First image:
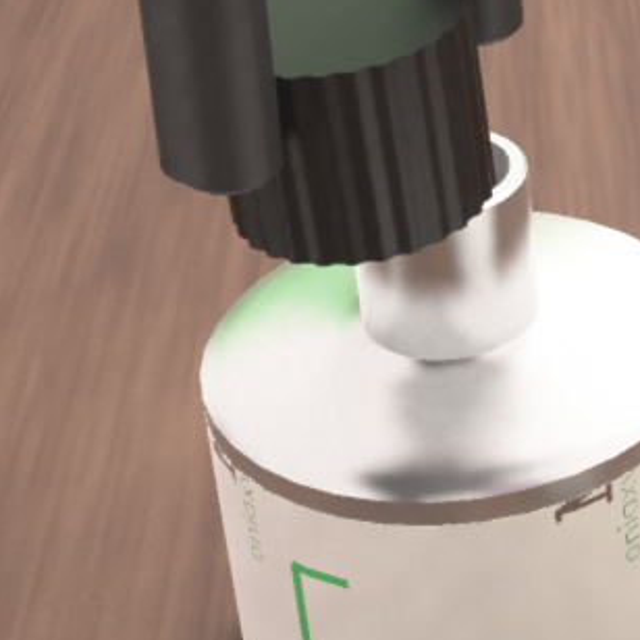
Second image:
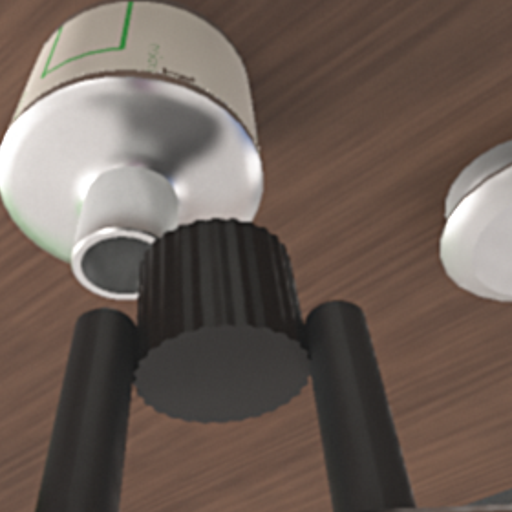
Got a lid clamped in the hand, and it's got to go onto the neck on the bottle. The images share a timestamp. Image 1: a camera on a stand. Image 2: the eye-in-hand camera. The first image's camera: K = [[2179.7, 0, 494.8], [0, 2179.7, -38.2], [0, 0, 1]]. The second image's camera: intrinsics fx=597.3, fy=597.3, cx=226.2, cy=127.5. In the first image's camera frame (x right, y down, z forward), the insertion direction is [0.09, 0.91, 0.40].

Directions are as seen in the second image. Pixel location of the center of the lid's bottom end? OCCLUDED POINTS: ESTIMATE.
[215, 271]
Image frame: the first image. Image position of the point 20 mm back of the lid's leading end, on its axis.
[334, 19]
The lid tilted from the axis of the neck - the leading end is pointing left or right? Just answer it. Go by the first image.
Right
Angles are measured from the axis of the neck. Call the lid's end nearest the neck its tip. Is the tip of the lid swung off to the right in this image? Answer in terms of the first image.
Yes.
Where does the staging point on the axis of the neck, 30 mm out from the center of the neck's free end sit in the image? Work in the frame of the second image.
[107, 416]
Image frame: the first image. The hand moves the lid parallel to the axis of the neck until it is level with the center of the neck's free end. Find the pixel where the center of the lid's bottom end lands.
[372, 257]
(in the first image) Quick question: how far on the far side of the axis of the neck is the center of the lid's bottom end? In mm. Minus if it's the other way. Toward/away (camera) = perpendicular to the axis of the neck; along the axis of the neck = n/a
-16.9
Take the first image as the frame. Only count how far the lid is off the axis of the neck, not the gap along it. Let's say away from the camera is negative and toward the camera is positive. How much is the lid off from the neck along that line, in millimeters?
+16.9 mm
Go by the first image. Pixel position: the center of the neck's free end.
[435, 169]
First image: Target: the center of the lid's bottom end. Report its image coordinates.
[364, 194]
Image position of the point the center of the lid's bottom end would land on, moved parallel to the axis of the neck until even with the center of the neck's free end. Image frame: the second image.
[213, 240]
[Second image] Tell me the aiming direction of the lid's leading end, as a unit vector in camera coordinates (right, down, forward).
[-0.08, -0.60, 0.80]
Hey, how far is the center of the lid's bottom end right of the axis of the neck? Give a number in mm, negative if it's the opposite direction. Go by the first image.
-7.8
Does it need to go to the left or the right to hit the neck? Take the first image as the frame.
right
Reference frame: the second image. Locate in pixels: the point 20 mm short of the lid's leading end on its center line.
[223, 374]
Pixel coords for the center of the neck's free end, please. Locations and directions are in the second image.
[124, 266]
